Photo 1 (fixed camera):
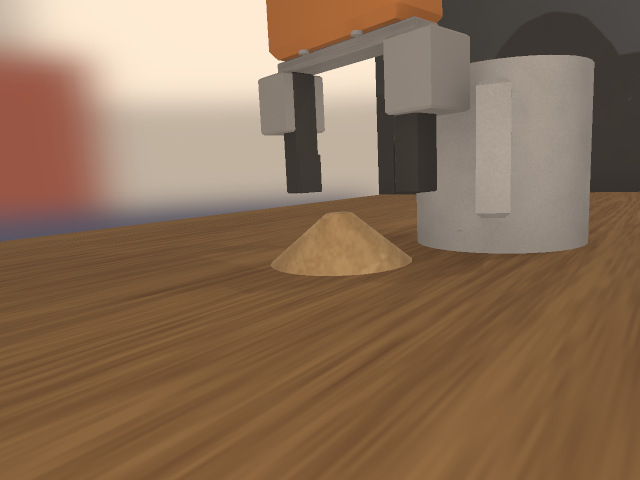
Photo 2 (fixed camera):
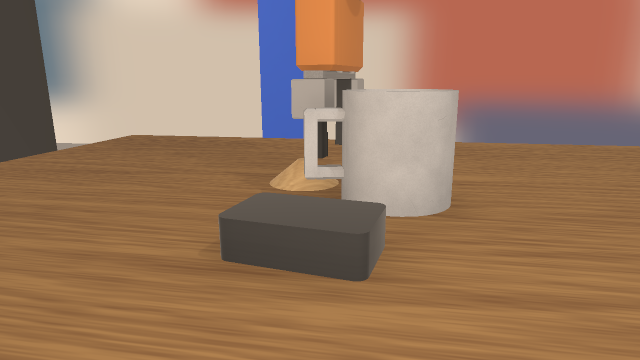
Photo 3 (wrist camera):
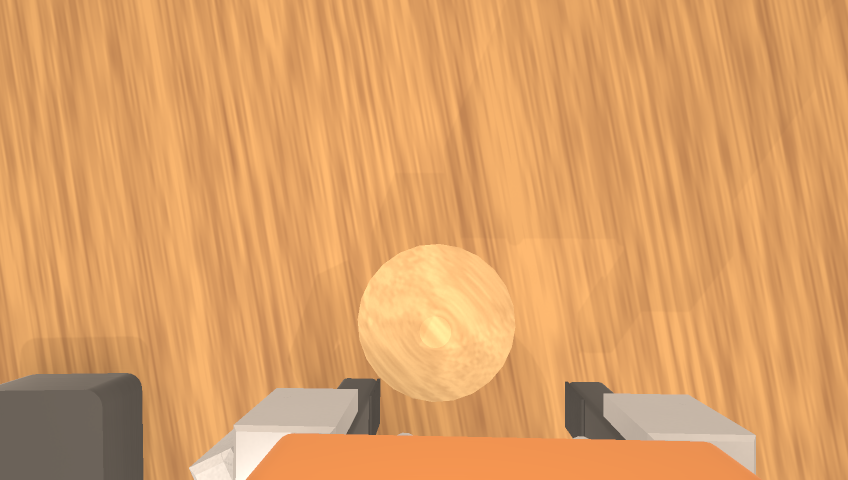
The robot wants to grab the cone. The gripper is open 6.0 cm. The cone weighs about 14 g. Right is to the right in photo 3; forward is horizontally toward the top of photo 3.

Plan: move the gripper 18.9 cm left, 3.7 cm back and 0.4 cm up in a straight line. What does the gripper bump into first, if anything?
The mug
